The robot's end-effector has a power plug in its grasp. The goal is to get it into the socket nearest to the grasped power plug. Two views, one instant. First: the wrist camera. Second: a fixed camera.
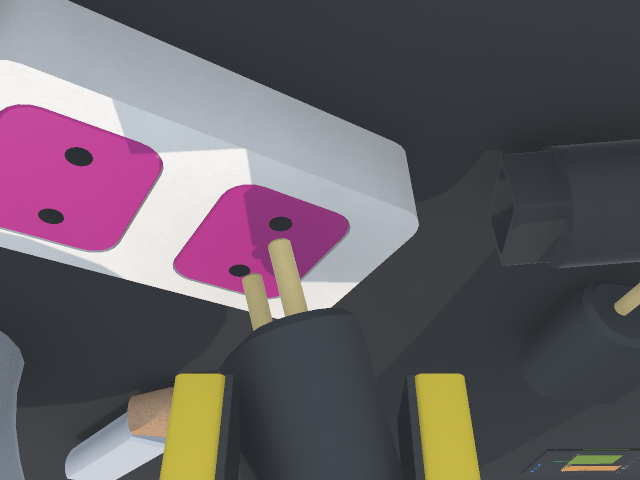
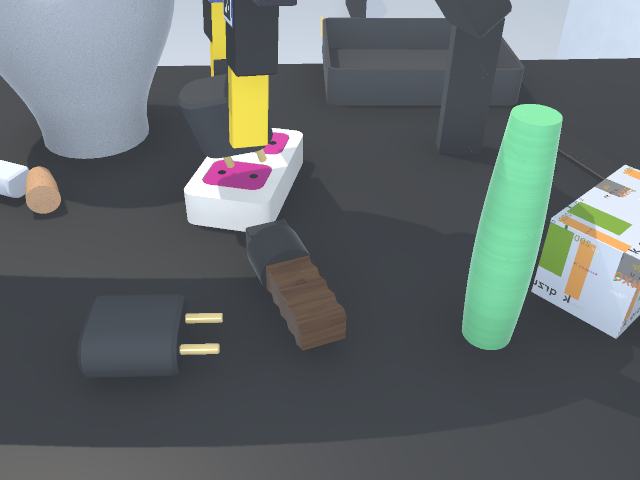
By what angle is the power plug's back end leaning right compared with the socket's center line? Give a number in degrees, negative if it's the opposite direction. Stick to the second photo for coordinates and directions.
-15

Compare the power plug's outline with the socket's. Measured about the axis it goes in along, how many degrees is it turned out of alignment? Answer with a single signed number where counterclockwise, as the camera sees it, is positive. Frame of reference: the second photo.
+13 degrees

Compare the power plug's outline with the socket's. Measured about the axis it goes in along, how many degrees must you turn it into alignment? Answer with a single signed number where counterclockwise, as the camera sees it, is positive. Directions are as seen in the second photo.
-13 degrees

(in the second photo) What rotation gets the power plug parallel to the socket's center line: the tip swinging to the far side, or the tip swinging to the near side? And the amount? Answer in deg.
Near side, 16 degrees

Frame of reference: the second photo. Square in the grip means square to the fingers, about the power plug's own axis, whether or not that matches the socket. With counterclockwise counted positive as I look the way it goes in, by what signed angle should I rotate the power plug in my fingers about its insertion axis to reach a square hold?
22°
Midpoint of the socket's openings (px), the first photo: (259, 248)
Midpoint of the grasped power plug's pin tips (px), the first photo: (264, 259)
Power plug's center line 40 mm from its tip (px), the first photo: (313, 460)
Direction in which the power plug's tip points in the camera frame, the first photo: [-0.25, -0.92, 0.31]
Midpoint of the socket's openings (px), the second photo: (237, 174)
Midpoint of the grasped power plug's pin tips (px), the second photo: (247, 163)
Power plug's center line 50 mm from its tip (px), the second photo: (218, 97)
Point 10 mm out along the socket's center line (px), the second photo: (236, 158)
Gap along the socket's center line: 7 mm
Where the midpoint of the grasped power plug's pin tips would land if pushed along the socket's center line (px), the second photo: (247, 173)
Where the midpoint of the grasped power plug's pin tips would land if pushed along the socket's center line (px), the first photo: (263, 232)
